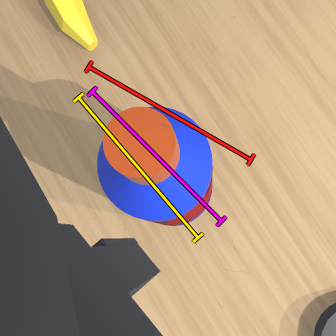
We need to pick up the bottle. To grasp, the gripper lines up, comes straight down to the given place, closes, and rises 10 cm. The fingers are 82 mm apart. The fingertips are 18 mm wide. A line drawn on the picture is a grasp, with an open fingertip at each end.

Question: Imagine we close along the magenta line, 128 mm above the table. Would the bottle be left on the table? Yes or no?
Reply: No
